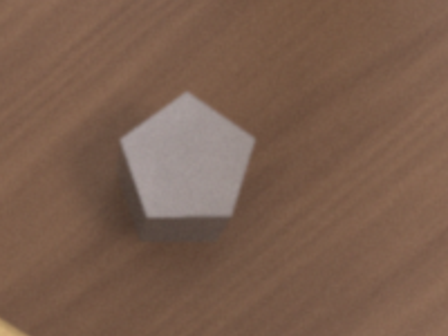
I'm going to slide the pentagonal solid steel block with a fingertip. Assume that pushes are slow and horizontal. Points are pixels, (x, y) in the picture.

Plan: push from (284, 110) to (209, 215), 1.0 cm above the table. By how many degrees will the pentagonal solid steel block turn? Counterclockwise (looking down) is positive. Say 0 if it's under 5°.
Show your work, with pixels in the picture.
In the picture, it goes mostly down.
The center of mass is at (182, 176). Projected to the push's height, it's at (180, 182).
The push's line passes right of the center of mass.
Pushing down, right of the center of mass, turns it clockwise.
Answer: -45
